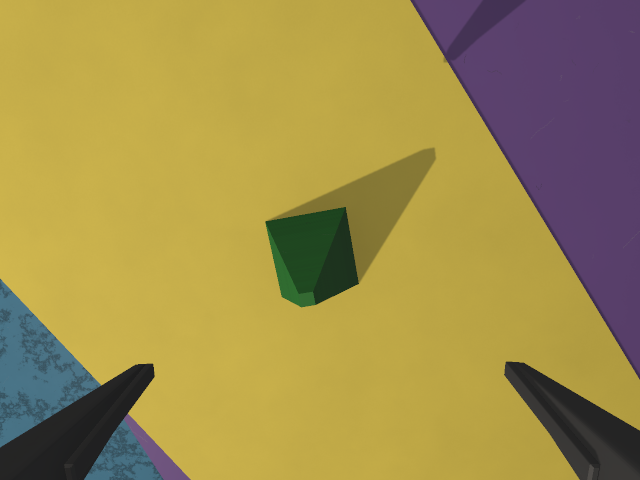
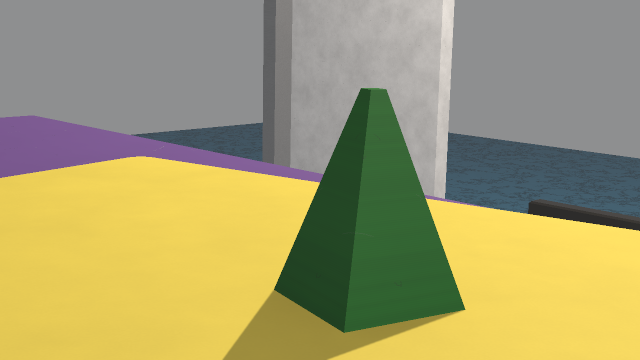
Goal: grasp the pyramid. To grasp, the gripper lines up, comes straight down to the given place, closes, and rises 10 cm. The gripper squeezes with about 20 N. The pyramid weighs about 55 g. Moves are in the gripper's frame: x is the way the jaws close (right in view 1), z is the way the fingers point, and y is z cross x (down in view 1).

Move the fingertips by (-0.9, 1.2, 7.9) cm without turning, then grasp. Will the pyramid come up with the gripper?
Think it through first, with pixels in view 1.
Open fingertips: (208, 302) and (411, 300)
Their height above the table: 4.6 cm
Way in: clear.
The fingers overlap it by 0.7 cm from their tips.
They only catch its edge, so the first finger pushes it aside.
Answer: No
